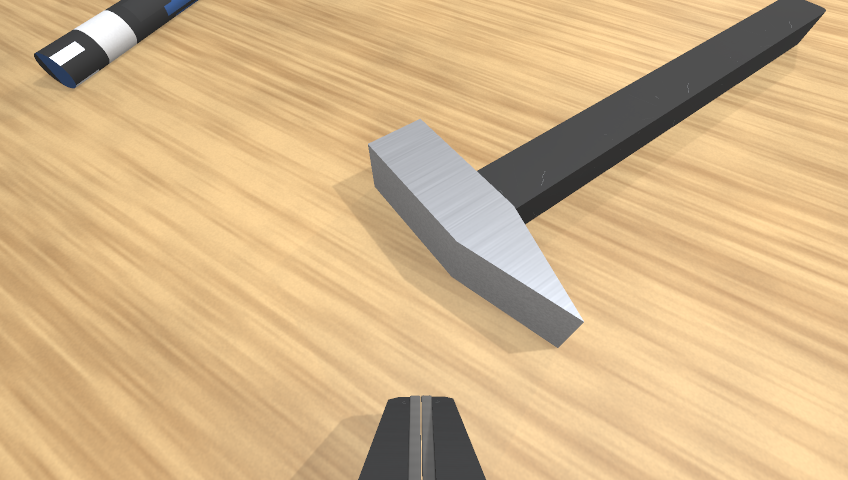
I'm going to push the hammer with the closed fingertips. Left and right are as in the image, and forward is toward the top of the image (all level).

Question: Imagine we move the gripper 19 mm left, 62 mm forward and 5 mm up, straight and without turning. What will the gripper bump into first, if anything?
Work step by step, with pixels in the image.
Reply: Path of the gripper's tip: [420, 407] to [357, 181]
Height above the table: 13 mm to 18 mm
Nothing is in the way.
Answer: Nothing

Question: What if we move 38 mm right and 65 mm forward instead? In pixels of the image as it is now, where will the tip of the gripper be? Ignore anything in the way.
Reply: [543, 185]
